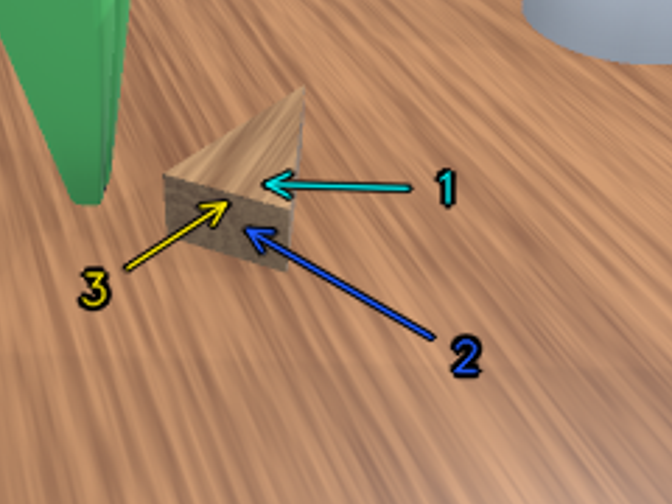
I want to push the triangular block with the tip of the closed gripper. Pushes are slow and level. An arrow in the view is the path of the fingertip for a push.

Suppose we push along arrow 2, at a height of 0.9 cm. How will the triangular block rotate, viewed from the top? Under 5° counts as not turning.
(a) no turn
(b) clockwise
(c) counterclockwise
b
